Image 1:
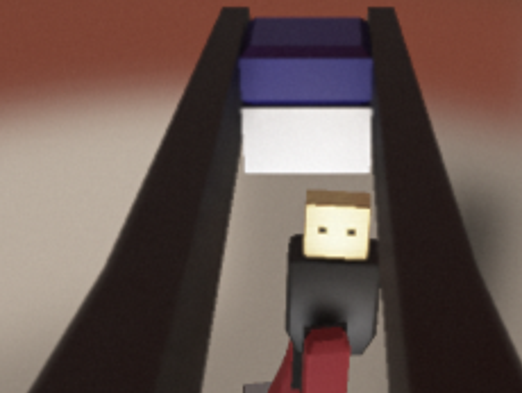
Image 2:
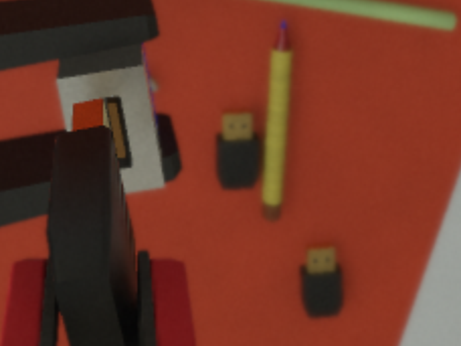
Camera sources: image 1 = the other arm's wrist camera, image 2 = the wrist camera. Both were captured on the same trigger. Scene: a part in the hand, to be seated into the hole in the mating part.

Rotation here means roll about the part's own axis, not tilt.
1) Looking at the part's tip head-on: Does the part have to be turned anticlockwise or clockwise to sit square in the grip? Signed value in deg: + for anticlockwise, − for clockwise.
12

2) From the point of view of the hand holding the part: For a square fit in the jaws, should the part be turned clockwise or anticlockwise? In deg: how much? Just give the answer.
clockwise, 12°

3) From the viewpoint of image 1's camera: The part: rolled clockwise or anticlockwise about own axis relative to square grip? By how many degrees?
clockwise, 12°
